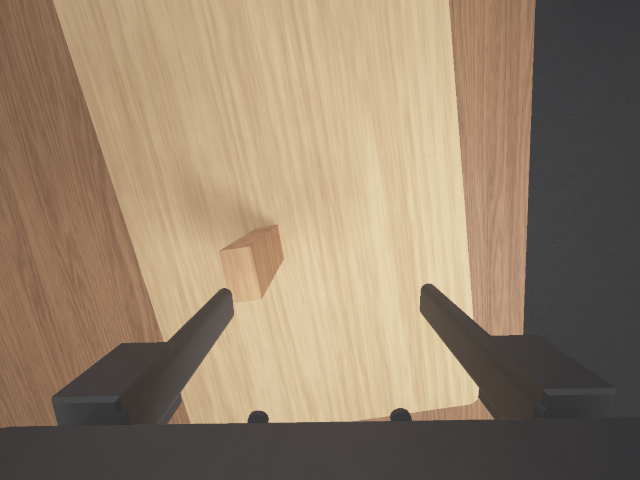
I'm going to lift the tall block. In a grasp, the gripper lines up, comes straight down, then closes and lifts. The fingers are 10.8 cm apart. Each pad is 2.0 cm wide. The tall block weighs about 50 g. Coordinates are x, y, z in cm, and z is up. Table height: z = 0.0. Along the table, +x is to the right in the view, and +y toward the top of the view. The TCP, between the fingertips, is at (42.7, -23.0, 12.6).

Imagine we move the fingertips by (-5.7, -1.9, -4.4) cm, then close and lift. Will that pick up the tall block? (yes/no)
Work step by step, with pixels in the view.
Open fingertips: (180, 301) and (321, 297)
Their height above the table: 8.2 cm
Way in: clear.
The fingers overlap it by 2.2 cm from their tips.
They only catch its edge, so the first finger pushes it aside.
Answer: no
